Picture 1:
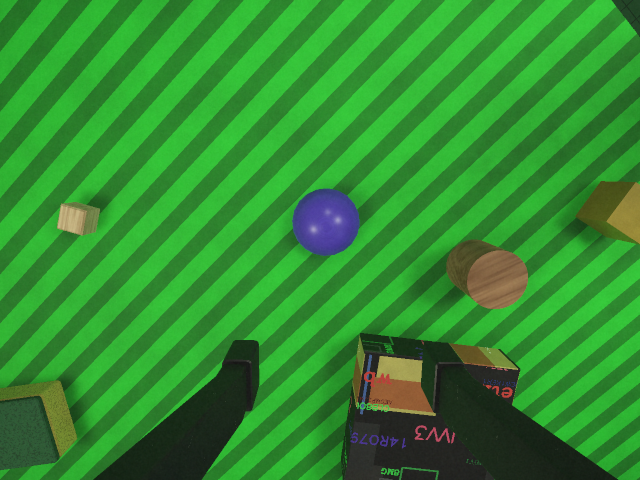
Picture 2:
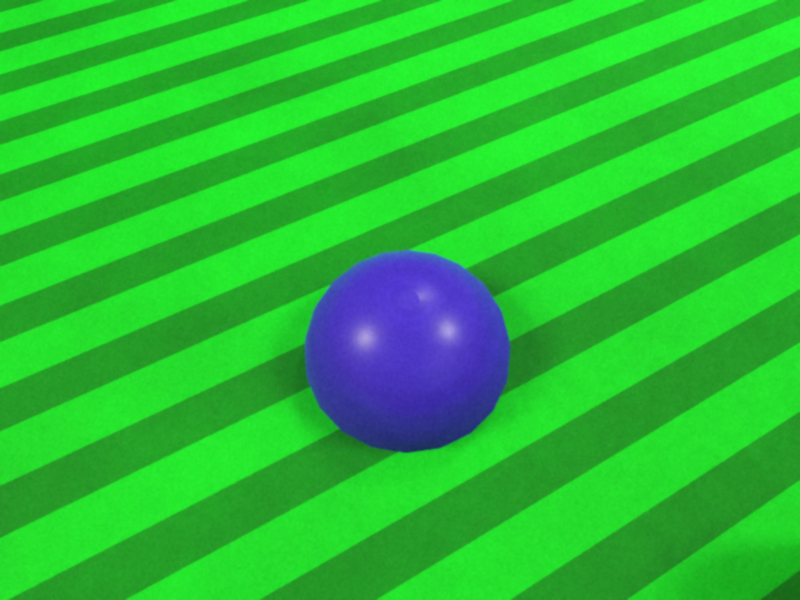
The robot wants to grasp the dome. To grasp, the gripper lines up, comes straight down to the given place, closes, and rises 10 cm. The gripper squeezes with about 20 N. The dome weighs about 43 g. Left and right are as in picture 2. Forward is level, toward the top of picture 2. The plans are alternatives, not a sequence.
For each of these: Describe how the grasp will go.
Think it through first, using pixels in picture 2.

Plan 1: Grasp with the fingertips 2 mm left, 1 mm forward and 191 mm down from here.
Open fingertips: (258, 381) and (504, 453)
Their height above the table: 23 mm
Way in: clear.
The fingers overlap it by 1 mm from their tips.
They only catch its edge, so the first finger pushes it aside.
Answer: A finger catches its edge, and pushes it aside.

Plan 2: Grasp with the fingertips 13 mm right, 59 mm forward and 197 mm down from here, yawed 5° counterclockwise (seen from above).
Open fingertips: (326, 230) and (532, 267)
Their height above the table: 18 mm
Way in: clear.
The fingers overlap it by 8 mm from their tips.
They meet a corner or a slope.
That's too steep for friction to hold.
Answer: It slips out as the fingers close.
